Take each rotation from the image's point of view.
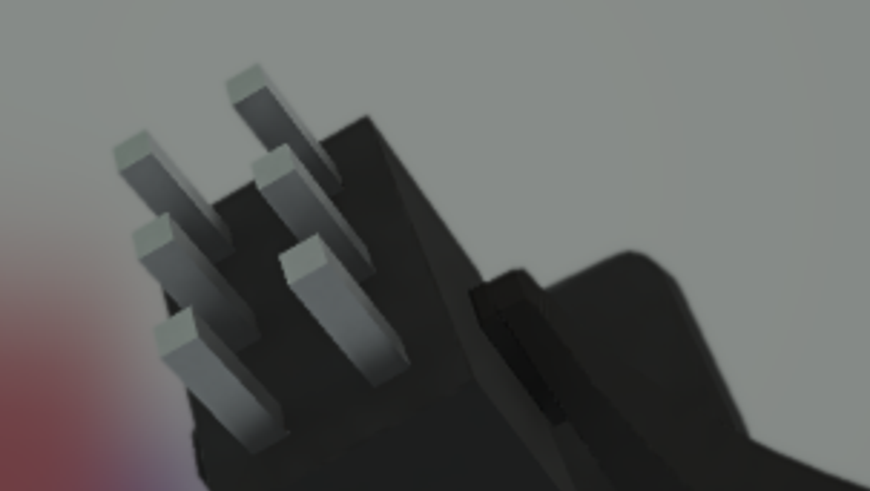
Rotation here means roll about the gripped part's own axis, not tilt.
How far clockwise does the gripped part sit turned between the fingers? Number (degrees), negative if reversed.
-4
